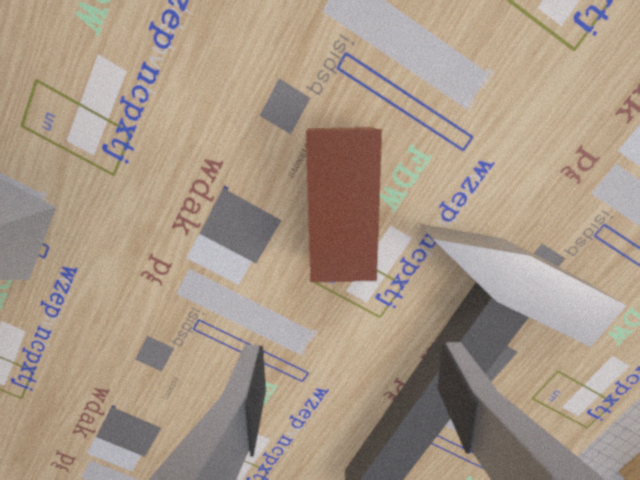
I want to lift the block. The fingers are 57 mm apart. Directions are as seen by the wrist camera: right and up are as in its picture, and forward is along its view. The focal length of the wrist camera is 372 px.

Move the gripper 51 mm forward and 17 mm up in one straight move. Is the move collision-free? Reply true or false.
true

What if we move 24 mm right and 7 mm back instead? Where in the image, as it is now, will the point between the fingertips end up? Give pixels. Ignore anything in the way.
[433, 374]

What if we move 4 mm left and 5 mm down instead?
[339, 383]

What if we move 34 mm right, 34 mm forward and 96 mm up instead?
[427, 109]

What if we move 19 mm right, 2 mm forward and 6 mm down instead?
[407, 382]

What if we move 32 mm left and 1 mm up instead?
[255, 364]

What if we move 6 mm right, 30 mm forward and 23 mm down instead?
[360, 399]

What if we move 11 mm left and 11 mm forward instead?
[317, 356]

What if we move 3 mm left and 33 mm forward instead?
[338, 339]
